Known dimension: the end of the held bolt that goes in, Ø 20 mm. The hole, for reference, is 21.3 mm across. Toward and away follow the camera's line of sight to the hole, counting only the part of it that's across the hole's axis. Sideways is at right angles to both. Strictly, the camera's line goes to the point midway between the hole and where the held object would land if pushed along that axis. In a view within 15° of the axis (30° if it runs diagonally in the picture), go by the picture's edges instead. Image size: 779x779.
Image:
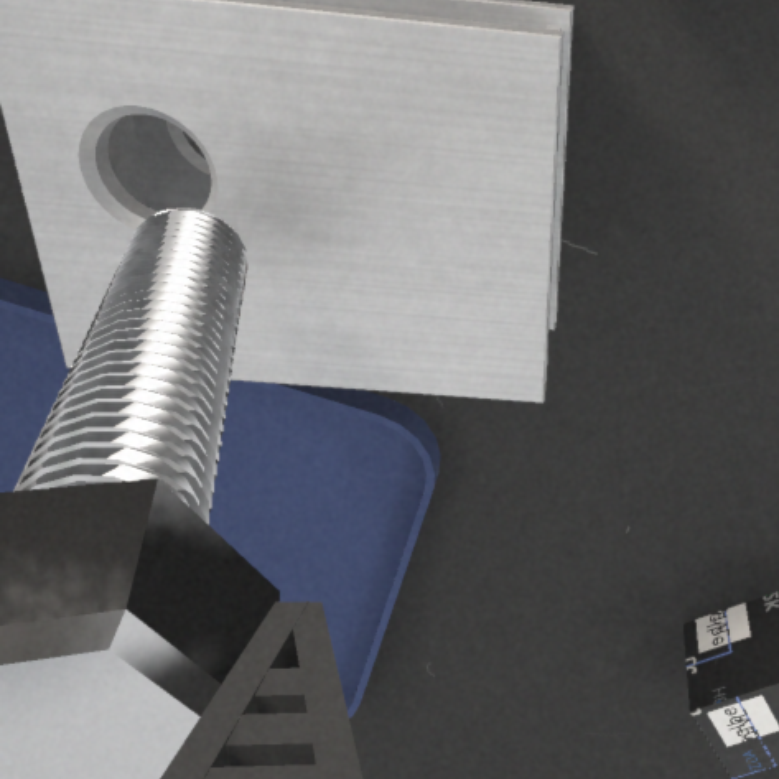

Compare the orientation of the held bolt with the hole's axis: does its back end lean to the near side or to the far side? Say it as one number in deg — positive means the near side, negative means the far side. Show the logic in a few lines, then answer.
Leading end at (190, 256)
50 mm back along its center line: (150, 391)
If it were straight, that would be at (34, 393)
The difference has a component of 69.6 px to the near side
At about 6.08 px/mm, that's 69.6 / 6.08 = 11.4 mm
Its back end leans asin(11.4 / 50) = 13° that way, so its leading end points to the far side
Answer: 13
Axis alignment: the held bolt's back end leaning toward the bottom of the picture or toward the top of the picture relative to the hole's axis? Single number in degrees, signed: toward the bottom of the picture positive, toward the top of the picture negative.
10
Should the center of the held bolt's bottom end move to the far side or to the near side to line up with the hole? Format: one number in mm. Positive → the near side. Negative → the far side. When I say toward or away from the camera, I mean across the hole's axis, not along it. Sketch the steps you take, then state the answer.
Leading end at (190, 256), hole at (149, 173)
Gap along the axis ≈ 13.2 mm
Pushed straight in, it lands at (218, 231)
Its miss has a component of 10.8 px to the near side
Scale that way ≈ 4.57 px/mm
Offset = 10.8 / 4.57 = 2.4 mm
Answer: -2.4
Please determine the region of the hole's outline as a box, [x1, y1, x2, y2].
[90, 116, 207, 226]
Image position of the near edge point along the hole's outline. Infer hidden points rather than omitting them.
(188, 142)
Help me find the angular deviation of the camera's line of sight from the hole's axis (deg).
32 degrees
